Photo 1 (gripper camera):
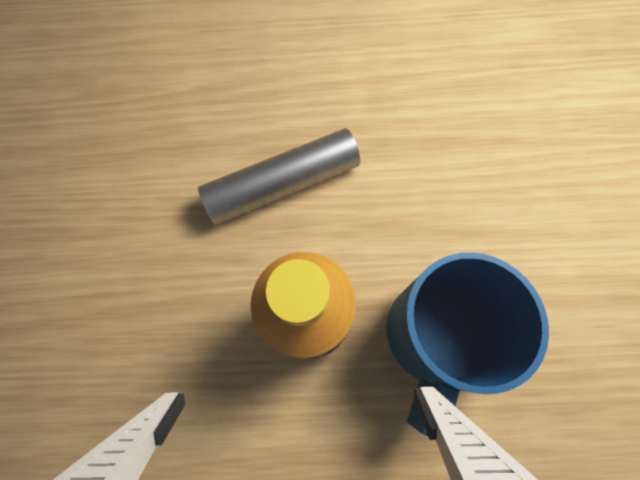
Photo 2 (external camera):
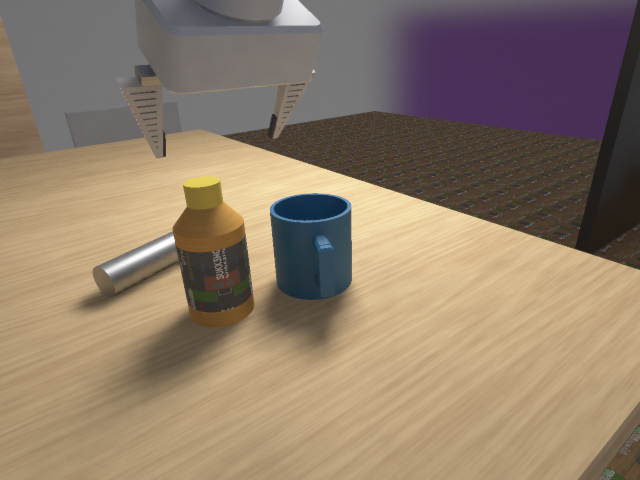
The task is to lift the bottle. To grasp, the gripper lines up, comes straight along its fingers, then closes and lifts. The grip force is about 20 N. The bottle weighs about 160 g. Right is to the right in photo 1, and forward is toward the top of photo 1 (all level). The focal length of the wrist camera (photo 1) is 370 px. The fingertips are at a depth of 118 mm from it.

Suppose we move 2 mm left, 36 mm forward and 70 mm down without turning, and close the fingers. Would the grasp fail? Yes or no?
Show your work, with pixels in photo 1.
Open fingertips: (238, 312) and (375, 308)
Their height above the table: 80 mm
Way in: clear.
The fingers overlap it by 23 mm from their tips.
Width at the pads: 55 mm
Once gripped, the pads press on it about 10° from head-on.
Weight: about 160 g
Center of mass: (306, 310)
The pads can hold that.
Answer: No
